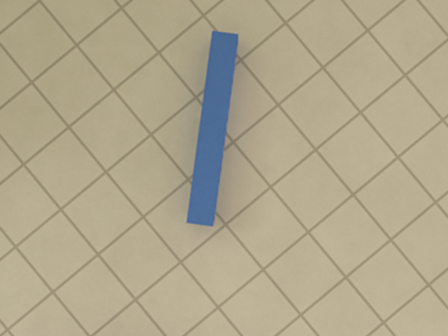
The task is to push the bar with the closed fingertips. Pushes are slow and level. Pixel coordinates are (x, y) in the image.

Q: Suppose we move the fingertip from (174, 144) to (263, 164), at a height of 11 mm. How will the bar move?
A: It slides, and turns counterclockwise by about 40° (seen from above).

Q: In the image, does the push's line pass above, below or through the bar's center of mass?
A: Below it

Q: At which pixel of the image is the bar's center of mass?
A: (213, 129)
